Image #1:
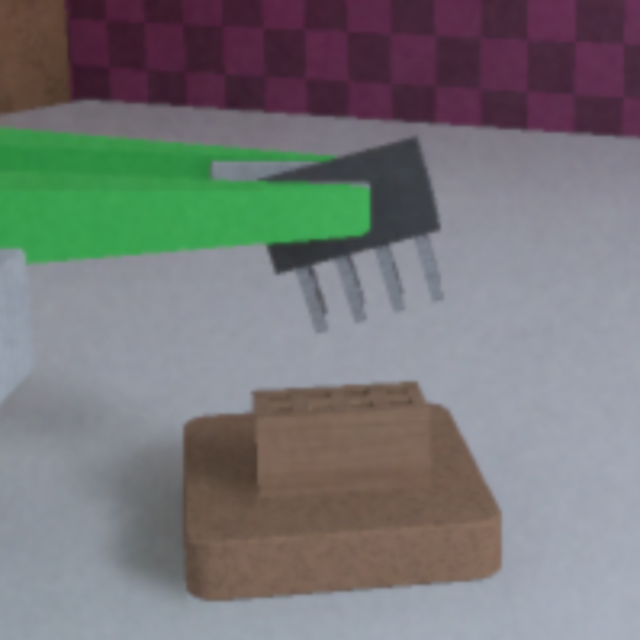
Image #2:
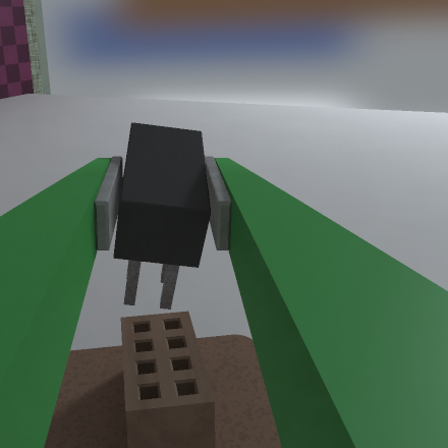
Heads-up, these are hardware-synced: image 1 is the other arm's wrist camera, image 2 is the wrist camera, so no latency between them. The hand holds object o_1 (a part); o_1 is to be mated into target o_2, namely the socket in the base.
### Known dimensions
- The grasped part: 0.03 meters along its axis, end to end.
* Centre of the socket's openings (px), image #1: (339, 399)
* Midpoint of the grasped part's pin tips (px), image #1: (379, 305)
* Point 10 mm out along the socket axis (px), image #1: (337, 351)
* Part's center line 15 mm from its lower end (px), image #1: (358, 239)
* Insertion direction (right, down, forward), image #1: [-0.01, 0.97, 0.25]
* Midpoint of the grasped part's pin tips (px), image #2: (149, 266)
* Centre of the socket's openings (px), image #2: (161, 354)
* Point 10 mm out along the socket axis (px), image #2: (159, 316)
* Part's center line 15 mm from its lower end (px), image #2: (157, 216)
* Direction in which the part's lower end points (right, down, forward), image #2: [-0.13, 0.84, 0.52]
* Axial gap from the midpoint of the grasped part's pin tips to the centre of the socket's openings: 19 mm
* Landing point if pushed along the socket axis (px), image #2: (152, 333)
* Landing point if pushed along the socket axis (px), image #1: (380, 394)

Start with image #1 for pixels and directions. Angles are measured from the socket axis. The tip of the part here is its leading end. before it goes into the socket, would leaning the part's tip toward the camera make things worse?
no

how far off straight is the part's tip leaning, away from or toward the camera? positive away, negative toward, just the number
+10°

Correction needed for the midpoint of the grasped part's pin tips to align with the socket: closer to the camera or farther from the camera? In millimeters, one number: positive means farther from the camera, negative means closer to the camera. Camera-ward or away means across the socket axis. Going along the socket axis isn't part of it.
-2

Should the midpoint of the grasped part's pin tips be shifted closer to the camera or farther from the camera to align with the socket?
Closer

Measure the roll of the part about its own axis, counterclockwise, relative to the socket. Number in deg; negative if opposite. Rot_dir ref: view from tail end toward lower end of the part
-6

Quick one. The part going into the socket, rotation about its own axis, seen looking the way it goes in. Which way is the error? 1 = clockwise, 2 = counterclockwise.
1

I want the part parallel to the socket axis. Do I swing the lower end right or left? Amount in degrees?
15° left

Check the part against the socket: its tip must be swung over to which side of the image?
Left
